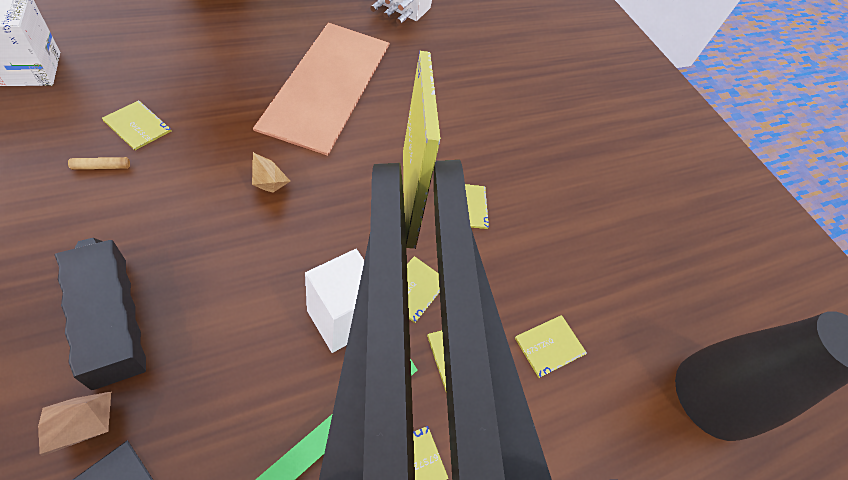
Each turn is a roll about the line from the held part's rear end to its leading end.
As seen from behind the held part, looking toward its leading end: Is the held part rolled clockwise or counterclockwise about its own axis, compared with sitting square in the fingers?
clockwise
